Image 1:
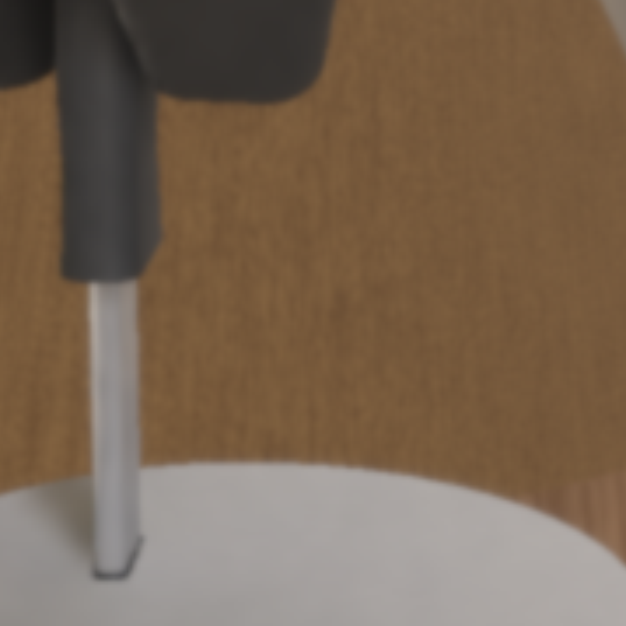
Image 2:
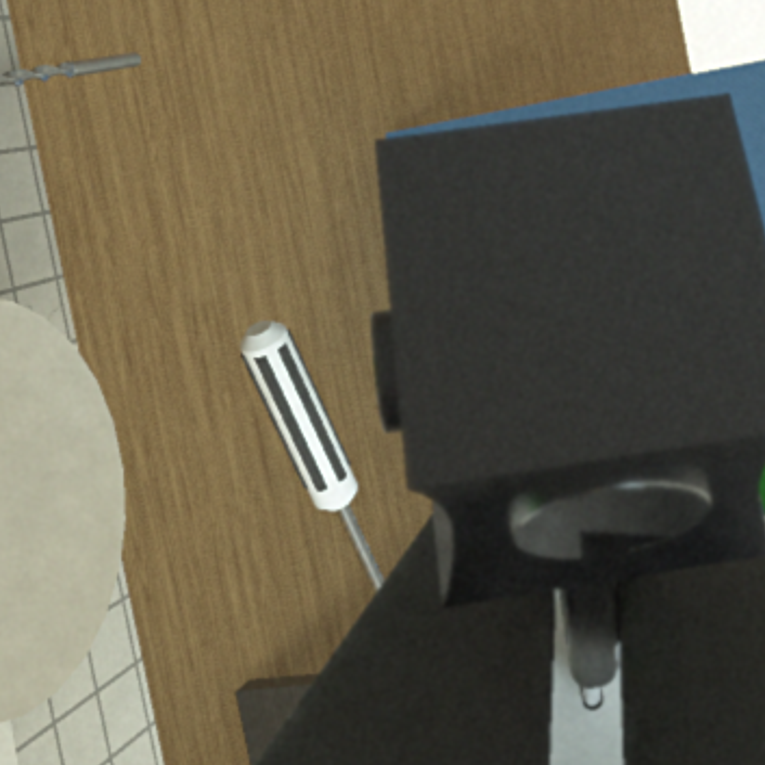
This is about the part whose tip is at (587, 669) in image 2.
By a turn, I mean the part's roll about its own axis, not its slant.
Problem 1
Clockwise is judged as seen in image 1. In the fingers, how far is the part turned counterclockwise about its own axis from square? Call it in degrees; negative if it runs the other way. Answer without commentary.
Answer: +9

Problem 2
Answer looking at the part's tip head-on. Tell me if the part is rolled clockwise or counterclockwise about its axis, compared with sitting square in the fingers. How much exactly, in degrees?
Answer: Clockwise, 9°

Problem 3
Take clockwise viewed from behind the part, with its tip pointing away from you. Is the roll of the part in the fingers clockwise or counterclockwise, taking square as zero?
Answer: Counterclockwise
